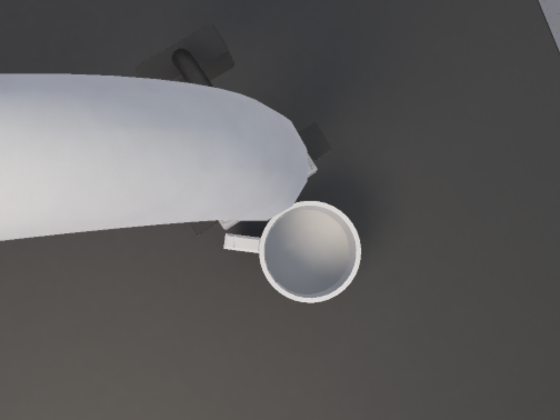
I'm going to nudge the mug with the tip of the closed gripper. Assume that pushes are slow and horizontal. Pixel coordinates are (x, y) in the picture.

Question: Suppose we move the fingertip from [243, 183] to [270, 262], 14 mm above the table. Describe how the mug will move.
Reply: It slides, and turns counterclockwise by about 20° (seen from above).
